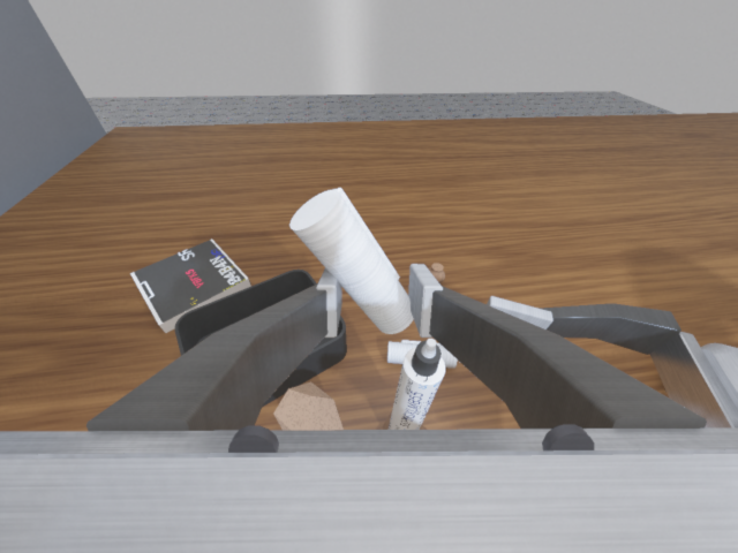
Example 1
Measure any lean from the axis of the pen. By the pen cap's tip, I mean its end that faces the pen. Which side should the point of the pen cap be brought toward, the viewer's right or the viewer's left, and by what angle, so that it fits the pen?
The viewer's left, 29°
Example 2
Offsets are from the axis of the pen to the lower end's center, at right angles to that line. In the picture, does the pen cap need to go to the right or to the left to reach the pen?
It needs to go to the right.
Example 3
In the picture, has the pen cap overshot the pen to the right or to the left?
It has overshot to the left.
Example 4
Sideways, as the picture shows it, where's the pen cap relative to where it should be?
Too far left
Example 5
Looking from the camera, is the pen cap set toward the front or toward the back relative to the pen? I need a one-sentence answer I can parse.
It is set toward the back.
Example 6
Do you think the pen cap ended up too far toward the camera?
No
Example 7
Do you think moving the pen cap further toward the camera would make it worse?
No
